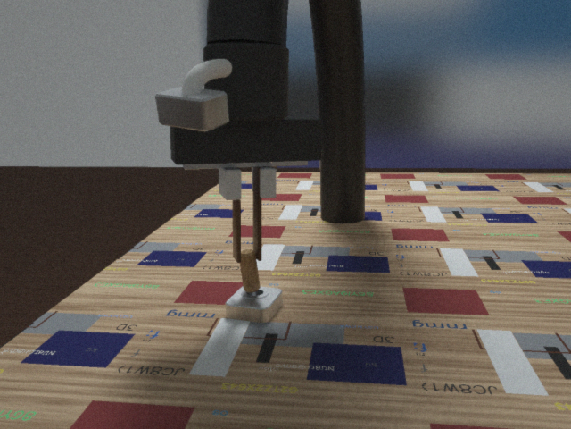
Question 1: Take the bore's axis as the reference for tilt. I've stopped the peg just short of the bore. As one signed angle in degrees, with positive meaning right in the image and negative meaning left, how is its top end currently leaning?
-6°

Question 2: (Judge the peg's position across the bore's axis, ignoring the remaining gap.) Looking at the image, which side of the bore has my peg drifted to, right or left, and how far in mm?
Left, 2.6 mm

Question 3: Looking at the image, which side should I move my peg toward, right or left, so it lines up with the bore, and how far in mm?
Right, 2.6 mm
